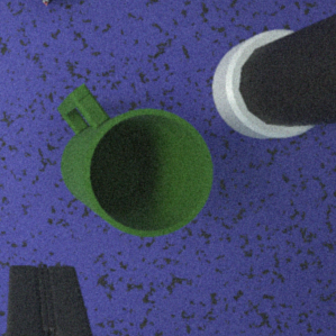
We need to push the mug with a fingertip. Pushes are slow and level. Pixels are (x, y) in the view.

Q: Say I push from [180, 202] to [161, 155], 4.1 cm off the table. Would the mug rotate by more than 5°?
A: Yes

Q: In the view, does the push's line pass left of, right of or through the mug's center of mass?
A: Right of it

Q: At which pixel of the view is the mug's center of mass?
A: [112, 161]

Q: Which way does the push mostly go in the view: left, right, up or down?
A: up
